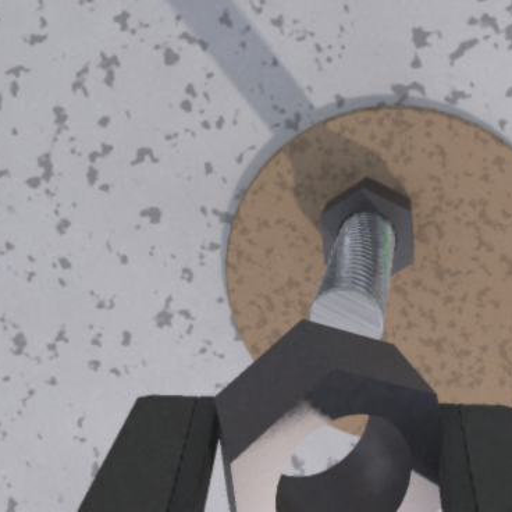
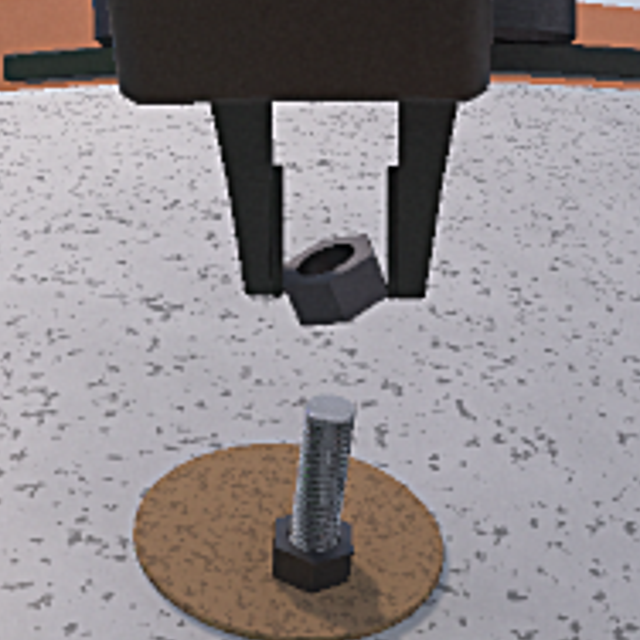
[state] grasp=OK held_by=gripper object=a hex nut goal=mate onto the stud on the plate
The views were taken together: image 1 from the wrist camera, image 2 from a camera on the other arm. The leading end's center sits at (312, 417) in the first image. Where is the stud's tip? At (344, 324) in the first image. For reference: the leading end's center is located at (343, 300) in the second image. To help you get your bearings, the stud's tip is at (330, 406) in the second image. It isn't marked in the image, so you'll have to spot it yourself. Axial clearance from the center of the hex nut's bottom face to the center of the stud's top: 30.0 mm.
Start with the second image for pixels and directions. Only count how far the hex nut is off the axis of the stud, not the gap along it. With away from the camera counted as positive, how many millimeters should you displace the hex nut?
5.2 mm
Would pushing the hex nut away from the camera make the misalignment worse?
No
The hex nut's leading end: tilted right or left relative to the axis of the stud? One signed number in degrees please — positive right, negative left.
27
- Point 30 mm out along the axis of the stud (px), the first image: (309, 462)
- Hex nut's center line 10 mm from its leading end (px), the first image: (345, 482)
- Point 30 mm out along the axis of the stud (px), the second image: (345, 290)
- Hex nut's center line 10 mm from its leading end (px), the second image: (326, 260)
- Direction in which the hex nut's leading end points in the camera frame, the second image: [0.40, 0.72, 0.56]
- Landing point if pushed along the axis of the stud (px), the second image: (328, 419)
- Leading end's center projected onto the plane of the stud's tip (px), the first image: (347, 292)
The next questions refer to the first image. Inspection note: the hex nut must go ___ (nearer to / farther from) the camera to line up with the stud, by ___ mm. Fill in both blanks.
Farther from, 5.1 mm
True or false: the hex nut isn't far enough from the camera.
True
